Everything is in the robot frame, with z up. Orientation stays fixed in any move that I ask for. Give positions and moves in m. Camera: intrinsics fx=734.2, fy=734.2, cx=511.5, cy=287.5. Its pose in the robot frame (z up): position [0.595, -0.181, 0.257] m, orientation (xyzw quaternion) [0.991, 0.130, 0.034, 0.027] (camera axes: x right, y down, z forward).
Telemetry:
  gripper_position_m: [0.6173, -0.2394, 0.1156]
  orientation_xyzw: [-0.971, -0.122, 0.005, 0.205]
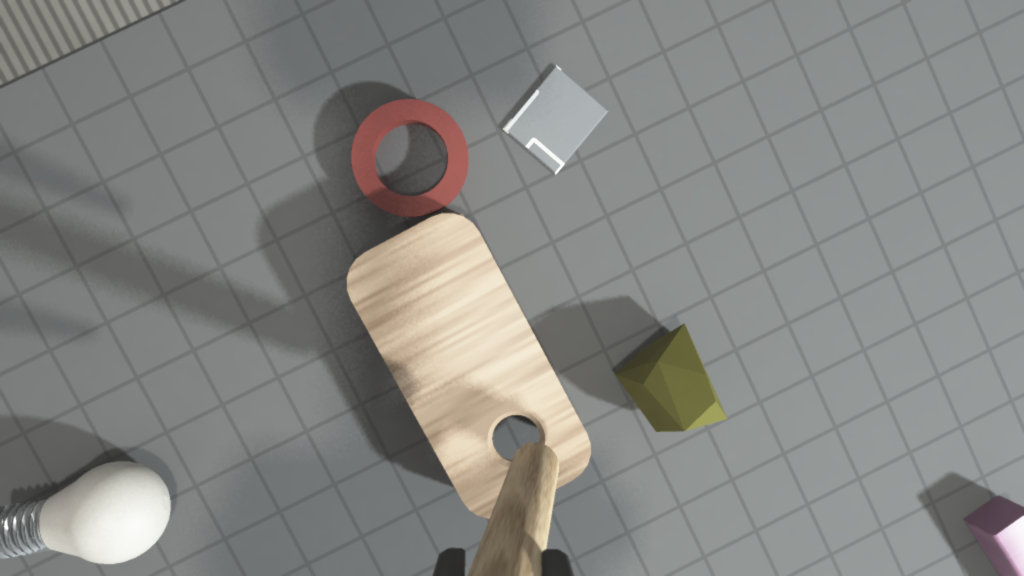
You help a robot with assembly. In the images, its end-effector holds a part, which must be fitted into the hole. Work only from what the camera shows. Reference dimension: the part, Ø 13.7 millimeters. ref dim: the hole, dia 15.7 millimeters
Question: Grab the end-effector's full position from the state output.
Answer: [0.6173, -0.2394, 0.1156]
